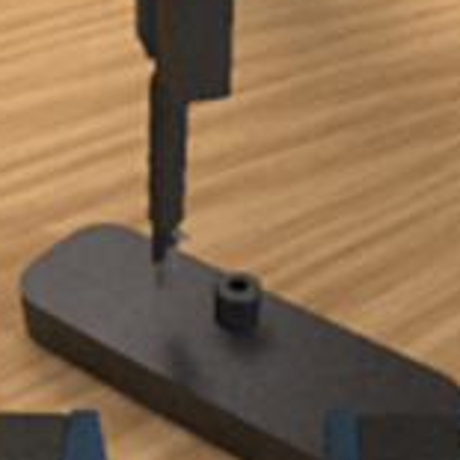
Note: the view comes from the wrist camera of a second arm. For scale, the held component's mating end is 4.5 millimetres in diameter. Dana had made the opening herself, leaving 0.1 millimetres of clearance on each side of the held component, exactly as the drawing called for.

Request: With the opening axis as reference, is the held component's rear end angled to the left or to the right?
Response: right
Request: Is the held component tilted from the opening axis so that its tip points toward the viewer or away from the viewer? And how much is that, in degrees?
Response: away, 8 degrees
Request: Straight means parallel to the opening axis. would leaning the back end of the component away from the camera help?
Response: yes
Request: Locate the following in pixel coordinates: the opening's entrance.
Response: [238, 285]
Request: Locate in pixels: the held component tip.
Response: [164, 281]
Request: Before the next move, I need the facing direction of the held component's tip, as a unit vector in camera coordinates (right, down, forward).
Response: [-0.10, 0.66, 0.74]
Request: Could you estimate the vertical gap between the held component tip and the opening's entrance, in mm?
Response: 0.5 mm
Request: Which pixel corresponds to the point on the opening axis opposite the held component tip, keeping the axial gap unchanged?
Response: [238, 283]
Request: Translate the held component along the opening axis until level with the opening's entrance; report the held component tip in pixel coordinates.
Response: [164, 282]
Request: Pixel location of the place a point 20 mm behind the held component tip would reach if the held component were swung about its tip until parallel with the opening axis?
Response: [163, 202]
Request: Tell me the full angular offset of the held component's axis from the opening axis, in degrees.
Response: 8 degrees
